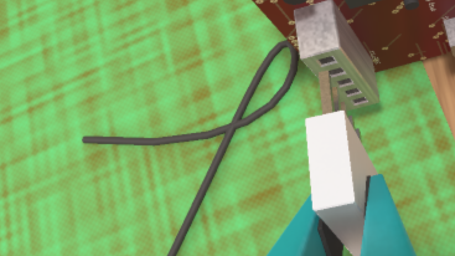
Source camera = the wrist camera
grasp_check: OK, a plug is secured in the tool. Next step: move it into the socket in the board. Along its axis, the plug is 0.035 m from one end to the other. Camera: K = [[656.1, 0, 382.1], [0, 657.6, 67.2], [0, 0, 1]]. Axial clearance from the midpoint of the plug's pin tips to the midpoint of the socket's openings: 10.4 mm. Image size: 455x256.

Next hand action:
Tilt the plug's tail end 2 degrees right and 8 degrees away from the camera, pivoting on its leading end. Roll it 3 degrees counterclockwise, as seen from its tail end. Shift the plug 0.18 cm right and 1.01 cm away from the camera. Then guide it straight in.

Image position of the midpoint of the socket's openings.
(344, 82)

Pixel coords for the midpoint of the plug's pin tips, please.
(341, 104)

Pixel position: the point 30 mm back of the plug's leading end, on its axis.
(354, 213)

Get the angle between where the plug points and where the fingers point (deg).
41 degrees

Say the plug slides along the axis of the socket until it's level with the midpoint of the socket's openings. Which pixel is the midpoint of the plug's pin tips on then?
(335, 69)

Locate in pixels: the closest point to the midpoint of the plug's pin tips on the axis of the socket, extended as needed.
(350, 116)
